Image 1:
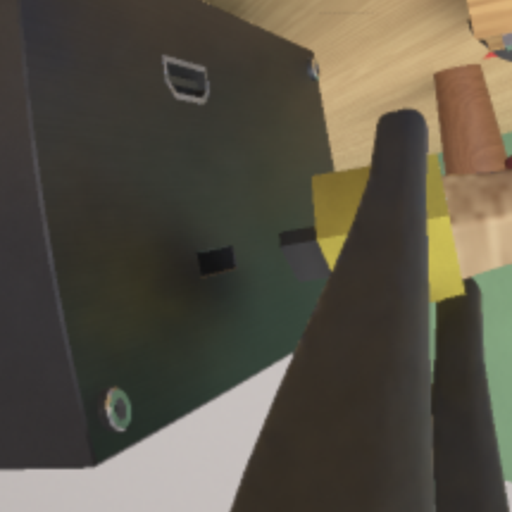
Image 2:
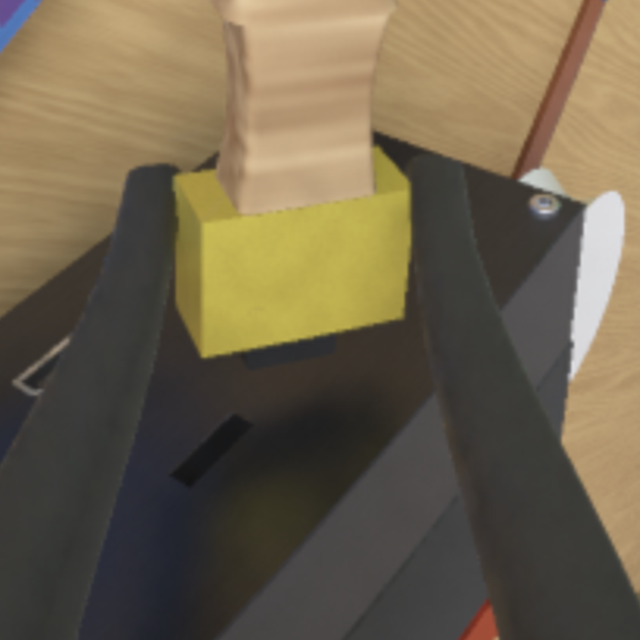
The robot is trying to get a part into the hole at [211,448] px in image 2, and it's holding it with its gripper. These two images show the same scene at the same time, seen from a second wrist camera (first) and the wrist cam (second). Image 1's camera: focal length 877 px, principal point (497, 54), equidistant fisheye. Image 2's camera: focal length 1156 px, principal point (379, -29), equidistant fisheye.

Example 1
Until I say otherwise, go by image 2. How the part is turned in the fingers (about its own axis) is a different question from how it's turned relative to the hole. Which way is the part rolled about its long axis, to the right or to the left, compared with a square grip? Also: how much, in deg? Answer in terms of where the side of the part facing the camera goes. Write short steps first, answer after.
Across its tip, its midline runs from (245, 365) to (328, 348)
Square in the fingers, that would run from (243, 354) to (332, 358)
So it's rolled about 23° to the right
=> Right, 23 degrees

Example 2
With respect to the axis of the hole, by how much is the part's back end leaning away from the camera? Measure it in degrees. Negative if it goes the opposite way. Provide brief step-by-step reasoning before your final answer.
Tip at (287, 356)
50 mm back along its center line: (302, 25)
If it were straight, that would be at (259, 48)
The difference has a component of 23.6 px further from the camera
At about 4.31 px/mm, that's 23.6 / 4.31 = 5.5 mm
Its back end leans asin(5.5 / 50) = 6° that way, so its tip points nearer to the camera
=> 6

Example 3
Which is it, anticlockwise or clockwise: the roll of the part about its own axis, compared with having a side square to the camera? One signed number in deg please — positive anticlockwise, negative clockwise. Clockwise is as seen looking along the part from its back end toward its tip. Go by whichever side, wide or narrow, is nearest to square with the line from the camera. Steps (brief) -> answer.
Across its tip, its midline runs from (245, 365) to (328, 348)
Square to the camera, that would run from (243, 354) to (332, 358)
So it's rolled about 22° anticlockwise
=> 22

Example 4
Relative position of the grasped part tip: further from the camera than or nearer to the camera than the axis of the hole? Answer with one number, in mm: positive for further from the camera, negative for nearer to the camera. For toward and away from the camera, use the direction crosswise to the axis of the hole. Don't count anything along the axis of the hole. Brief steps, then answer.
Image 2: tip at (287, 356), hole at (211, 448)
Image 1: tip at (288, 258), hole at (218, 260)
Let g be the gap along the axis, d the offset away from image 2's camera, and s the offset to the right in image 2
s ≈ 12.1 mm
In image 2 it looks 10.9 mm out along the axis: 0.65 g + 0.76 d - 0.04 s = 10.9
In image 1 it looks 12.0 mm out along the axis: 0.91 g + 0.29 d + 0.29 s = 12.0
Solving: g = 6.3 mm, d = 9.6 mm
=> 9.6

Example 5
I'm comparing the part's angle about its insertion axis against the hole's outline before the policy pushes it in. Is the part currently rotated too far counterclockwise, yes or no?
No.

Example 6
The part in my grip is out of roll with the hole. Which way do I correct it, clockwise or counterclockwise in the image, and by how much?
Counterclockwise, by 33°.

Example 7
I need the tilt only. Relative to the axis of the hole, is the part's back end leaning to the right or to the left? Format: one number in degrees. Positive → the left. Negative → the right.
-6

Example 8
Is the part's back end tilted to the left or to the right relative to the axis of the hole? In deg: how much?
Right, 6 degrees
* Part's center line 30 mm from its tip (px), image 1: (461, 226)
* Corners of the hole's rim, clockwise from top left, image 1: (197, 252), (232, 246), (237, 267), (202, 276)
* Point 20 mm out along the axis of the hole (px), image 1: (337, 240)
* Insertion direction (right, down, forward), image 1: [-0.97, 0.21, 0.07]
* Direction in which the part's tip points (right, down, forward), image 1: [-0.98, 0.18, -0.09]
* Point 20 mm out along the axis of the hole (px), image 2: (193, 346)
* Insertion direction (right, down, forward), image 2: [0.02, 0.89, 0.45]
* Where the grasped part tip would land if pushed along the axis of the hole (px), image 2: (290, 386)
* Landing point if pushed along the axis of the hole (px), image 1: (256, 263)

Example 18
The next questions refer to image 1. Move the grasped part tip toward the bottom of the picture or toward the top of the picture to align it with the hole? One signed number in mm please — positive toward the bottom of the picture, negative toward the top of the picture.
-1.5

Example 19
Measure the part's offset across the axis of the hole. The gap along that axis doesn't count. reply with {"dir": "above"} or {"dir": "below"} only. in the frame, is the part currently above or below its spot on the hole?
{"dir": "below"}

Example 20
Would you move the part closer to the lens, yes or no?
Yes
